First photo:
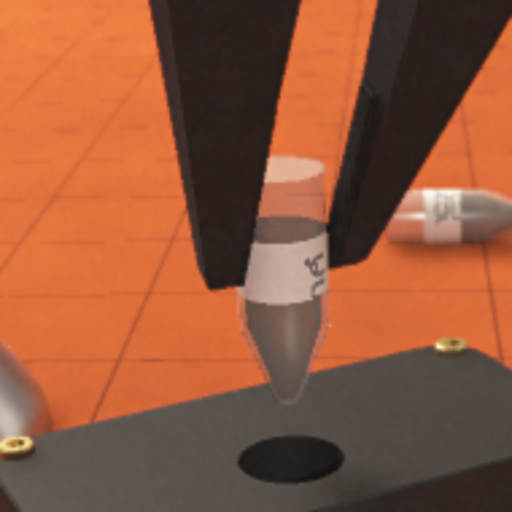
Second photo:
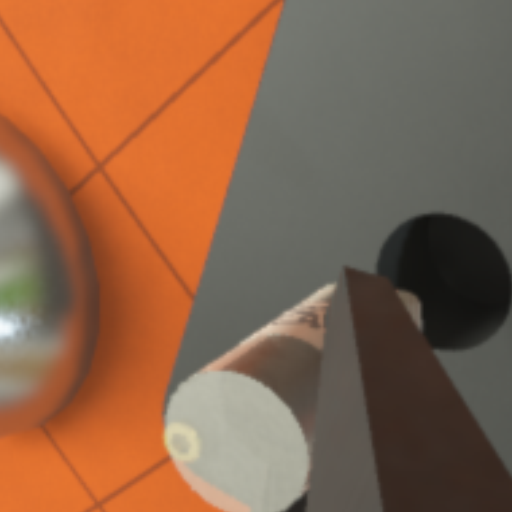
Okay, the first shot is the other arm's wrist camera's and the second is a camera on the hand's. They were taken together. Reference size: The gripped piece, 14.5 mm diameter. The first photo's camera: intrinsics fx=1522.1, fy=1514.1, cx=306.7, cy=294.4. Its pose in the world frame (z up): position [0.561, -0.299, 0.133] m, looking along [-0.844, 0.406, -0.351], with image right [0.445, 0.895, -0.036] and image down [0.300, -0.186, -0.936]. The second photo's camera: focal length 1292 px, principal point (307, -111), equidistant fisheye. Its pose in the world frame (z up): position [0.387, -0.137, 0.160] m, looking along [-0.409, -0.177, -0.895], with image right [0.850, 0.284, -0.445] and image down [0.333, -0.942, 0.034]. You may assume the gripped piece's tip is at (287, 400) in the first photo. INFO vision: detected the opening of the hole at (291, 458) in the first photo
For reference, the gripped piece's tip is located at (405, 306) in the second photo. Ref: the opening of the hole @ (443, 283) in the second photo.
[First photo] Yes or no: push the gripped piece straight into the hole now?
Yes. It's lined up and straight, so push it straight in.
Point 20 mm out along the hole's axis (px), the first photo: (286, 348)
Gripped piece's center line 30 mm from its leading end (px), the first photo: (280, 227)
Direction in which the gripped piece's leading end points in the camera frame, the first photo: [0.04, 0.94, 0.35]
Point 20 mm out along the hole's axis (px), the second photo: (377, 339)
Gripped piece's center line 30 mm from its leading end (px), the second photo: (284, 406)
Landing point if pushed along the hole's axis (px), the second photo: (438, 279)
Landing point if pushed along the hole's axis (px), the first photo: (290, 456)
